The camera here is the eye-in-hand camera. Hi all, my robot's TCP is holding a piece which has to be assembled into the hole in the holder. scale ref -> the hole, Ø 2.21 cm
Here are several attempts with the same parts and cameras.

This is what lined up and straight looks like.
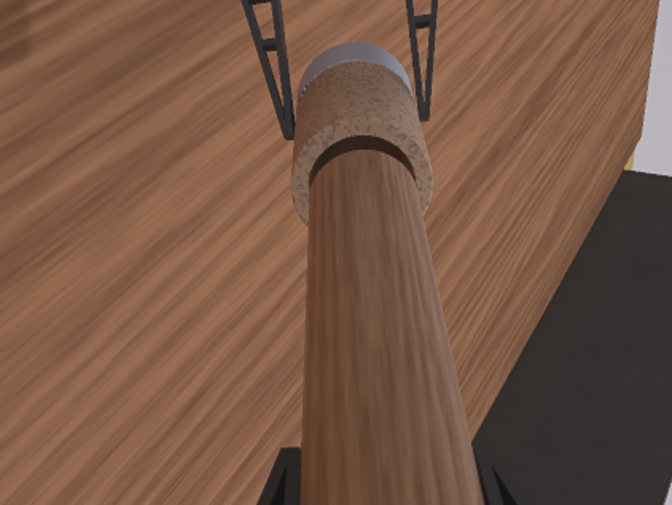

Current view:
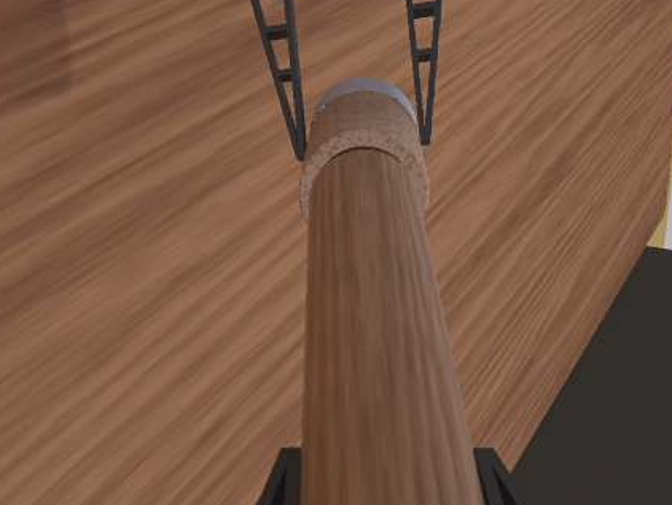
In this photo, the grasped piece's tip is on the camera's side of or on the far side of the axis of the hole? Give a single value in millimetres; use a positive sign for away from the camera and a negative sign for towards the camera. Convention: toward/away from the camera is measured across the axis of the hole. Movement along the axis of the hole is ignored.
-6.4
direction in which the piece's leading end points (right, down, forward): [0.01, -0.54, 0.84]
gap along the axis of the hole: 22.7 mm

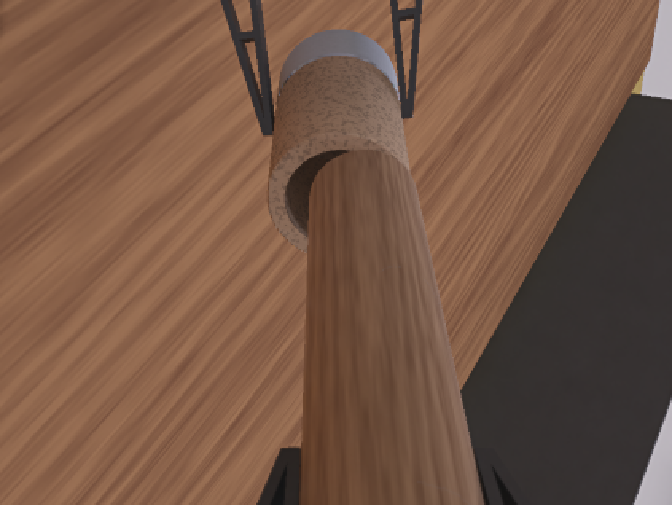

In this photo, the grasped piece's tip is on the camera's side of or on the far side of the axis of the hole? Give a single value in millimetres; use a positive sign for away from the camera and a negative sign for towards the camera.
-0.2
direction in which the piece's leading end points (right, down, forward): [0.01, -0.54, 0.84]
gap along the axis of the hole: 1.2 mm
